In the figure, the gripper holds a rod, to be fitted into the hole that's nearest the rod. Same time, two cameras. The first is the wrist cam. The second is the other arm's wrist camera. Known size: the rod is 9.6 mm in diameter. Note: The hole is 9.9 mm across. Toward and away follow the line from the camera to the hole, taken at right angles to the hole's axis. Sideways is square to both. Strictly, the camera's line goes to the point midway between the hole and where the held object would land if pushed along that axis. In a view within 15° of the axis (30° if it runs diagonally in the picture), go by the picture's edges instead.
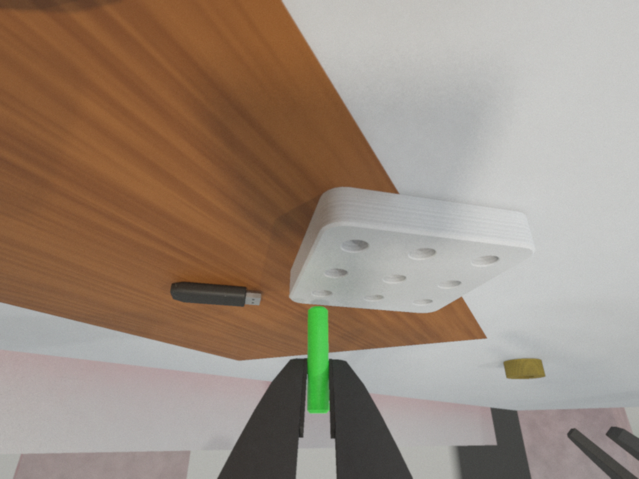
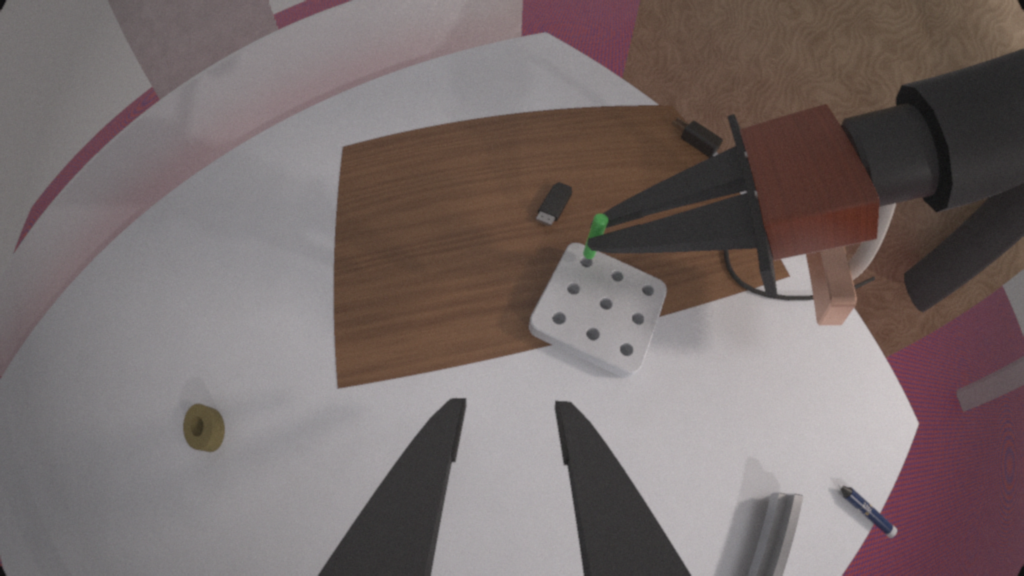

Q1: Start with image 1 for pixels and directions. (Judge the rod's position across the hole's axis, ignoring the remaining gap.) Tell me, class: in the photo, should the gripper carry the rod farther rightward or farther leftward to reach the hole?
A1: It should carry it farther rightward.
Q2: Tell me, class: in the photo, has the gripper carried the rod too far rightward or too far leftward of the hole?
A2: It has carried it too far leftward.
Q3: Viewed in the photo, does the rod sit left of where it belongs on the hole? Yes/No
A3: Yes
